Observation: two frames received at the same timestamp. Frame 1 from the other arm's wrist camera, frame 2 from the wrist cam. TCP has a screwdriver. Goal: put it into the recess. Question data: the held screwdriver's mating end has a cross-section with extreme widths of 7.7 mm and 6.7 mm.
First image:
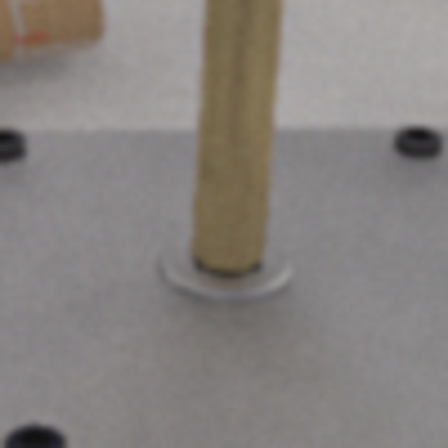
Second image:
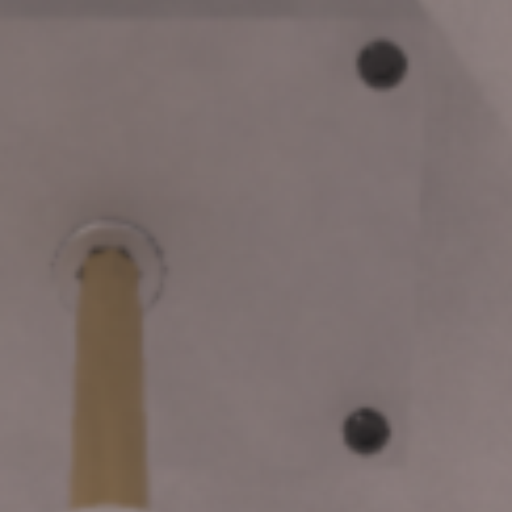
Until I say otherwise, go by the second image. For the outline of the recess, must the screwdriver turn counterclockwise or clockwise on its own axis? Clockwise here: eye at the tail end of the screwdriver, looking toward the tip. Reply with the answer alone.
clockwise
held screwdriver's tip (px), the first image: (227, 258)
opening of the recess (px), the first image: (226, 259)
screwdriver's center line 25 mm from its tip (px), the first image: (242, 29)
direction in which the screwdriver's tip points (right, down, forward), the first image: [-0.07, 0.79, 0.61]
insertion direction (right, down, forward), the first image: [-0.07, 0.79, 0.61]
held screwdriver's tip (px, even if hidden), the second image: (109, 274)
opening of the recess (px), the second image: (108, 275)
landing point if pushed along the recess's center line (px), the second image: (109, 274)
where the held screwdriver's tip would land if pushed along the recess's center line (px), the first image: (227, 259)
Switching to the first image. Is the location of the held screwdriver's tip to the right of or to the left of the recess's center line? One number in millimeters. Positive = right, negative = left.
0.1
